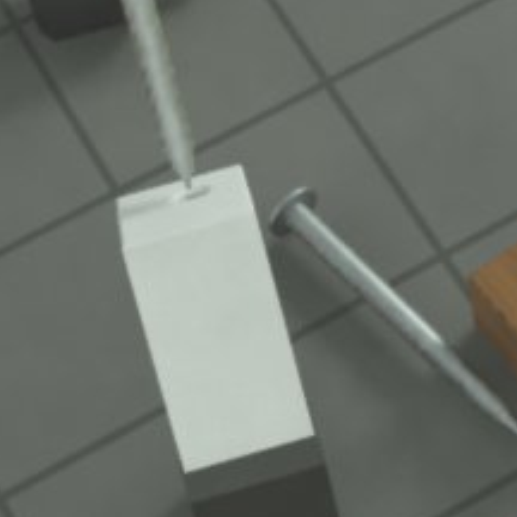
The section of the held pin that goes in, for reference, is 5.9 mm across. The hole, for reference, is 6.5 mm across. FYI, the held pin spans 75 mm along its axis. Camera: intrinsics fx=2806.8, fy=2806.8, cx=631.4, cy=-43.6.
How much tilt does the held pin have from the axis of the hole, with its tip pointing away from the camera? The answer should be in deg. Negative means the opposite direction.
0
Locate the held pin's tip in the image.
(189, 189)
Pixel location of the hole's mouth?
(191, 193)
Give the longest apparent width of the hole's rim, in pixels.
34
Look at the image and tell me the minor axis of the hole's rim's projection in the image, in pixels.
9
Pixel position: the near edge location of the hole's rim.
(192, 198)
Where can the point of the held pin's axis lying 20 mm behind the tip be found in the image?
(162, 91)
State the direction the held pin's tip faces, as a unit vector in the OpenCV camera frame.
[0.22, 0.95, 0.24]
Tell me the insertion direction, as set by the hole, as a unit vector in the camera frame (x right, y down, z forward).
[0.22, 0.95, 0.24]
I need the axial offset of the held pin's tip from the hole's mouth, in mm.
1.1
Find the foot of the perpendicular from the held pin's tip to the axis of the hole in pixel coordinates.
(189, 188)
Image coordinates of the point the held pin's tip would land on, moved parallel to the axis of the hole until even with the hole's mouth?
(190, 194)
